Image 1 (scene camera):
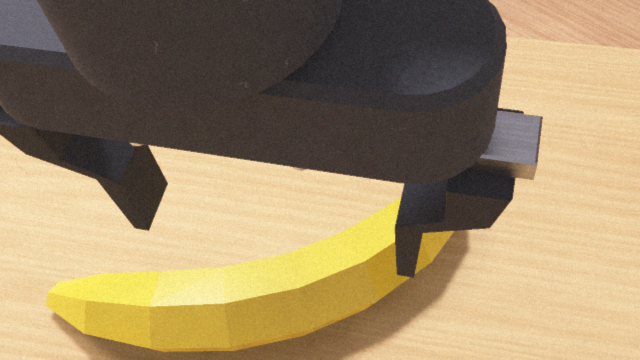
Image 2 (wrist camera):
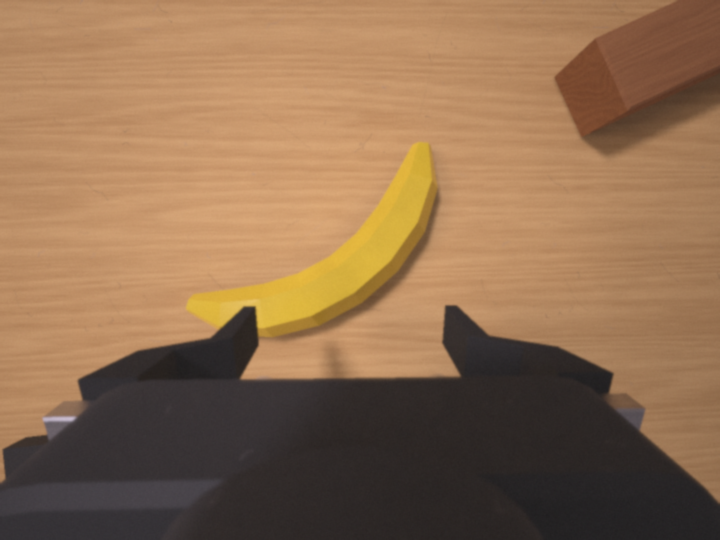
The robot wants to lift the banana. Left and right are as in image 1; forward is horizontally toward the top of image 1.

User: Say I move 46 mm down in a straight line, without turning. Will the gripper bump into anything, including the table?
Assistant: Yes
